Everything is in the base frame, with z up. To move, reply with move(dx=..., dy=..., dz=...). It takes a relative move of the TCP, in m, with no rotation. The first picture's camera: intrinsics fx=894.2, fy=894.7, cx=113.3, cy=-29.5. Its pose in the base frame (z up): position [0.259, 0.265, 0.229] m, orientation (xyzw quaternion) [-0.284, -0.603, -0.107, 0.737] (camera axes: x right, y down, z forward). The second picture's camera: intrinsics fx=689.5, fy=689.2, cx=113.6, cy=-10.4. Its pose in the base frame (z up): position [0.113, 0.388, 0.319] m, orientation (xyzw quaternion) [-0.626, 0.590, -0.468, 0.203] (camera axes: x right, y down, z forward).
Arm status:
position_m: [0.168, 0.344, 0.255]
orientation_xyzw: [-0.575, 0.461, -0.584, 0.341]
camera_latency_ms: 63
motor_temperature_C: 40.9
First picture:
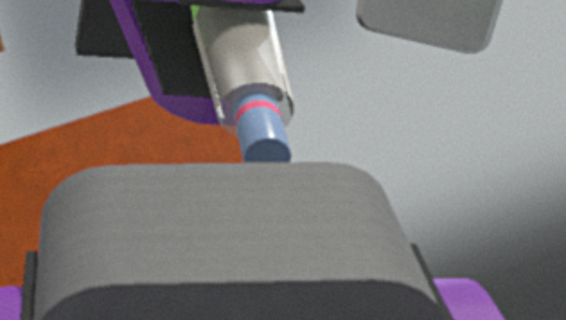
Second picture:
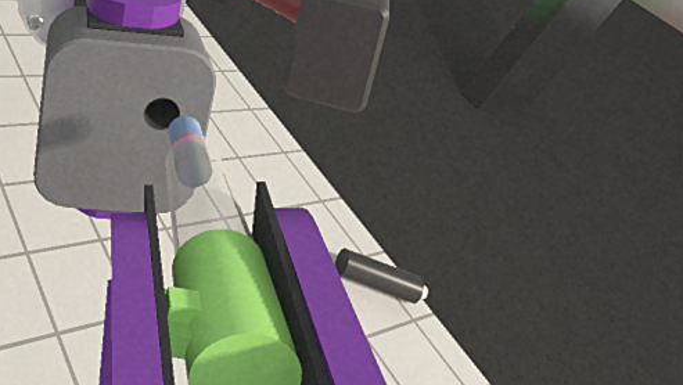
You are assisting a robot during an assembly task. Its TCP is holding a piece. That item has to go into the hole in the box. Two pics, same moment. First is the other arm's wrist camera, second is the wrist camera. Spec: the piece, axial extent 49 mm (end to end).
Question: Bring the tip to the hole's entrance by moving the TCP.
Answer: move(dx=0.009, dy=0.000, dz=-0.005)
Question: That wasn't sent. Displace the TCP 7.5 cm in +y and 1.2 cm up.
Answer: move(dx=0.000, dy=0.075, dz=0.012)
